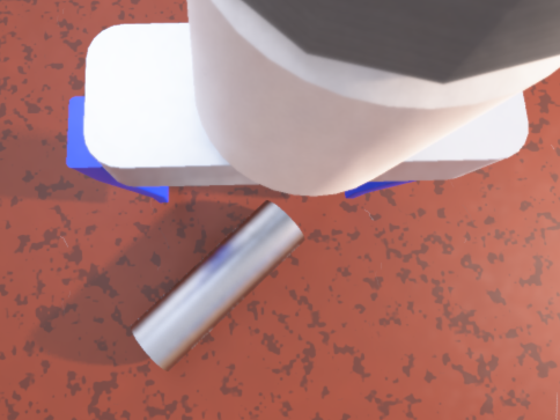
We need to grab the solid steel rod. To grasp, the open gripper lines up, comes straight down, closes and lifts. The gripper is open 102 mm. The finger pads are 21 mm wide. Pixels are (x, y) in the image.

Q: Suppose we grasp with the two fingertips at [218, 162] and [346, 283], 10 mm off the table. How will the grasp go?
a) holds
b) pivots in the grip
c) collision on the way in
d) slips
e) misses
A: b
